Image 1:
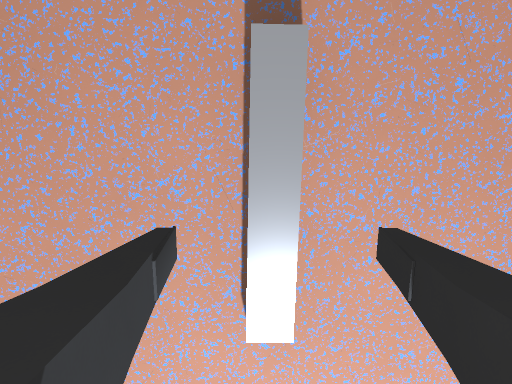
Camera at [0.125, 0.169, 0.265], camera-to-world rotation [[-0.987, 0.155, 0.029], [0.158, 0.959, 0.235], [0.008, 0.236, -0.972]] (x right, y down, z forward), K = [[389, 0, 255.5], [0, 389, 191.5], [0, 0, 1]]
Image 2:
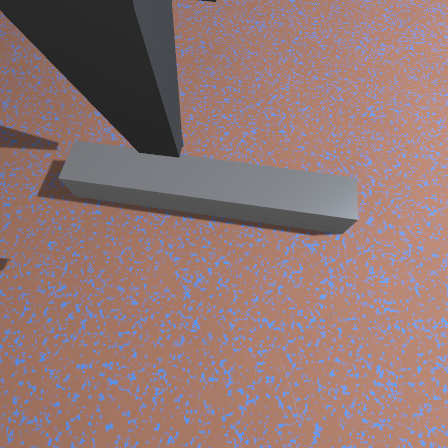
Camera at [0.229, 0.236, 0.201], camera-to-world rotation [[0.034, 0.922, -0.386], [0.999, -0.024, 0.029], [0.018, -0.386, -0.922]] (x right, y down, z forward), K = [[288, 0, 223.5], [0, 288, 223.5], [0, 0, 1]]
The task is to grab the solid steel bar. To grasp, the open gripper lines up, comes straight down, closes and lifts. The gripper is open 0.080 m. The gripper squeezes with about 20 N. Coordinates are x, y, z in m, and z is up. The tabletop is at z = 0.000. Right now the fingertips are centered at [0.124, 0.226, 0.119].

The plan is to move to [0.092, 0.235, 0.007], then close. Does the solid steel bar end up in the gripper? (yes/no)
no
